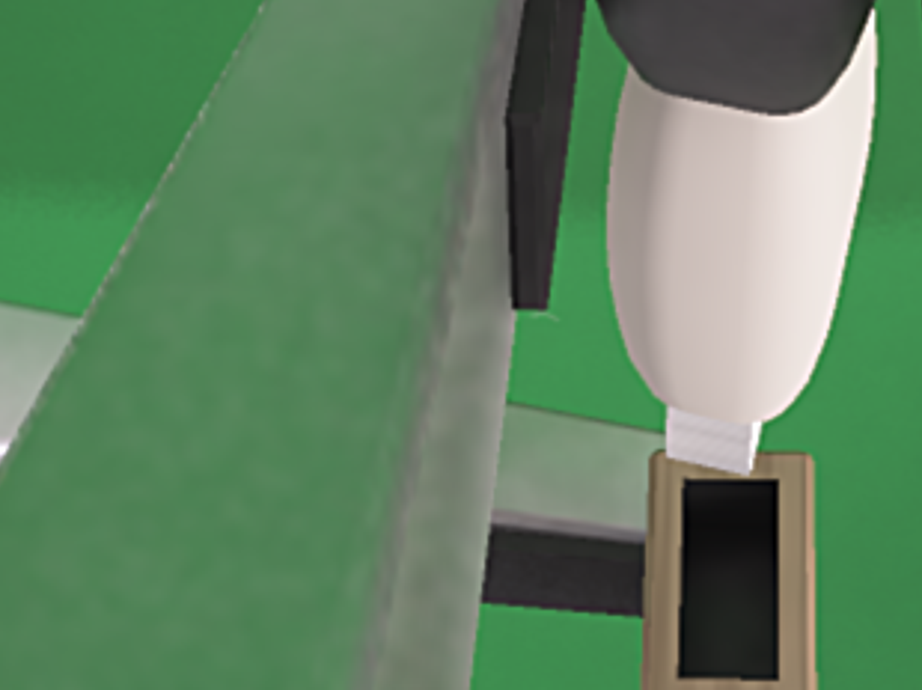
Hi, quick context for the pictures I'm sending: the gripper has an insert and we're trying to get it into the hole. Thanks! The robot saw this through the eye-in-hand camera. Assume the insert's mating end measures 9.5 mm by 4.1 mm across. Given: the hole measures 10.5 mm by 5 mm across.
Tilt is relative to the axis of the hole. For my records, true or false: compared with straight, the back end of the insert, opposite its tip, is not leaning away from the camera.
False
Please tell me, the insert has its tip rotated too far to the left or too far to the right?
Too far to the left.
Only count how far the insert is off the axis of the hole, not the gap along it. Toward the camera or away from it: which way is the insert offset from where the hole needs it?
Away
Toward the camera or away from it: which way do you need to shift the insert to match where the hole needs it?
Toward
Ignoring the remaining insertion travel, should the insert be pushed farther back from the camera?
No.
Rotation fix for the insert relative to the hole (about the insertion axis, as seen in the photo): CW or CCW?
CCW
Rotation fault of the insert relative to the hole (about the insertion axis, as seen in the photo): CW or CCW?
CW
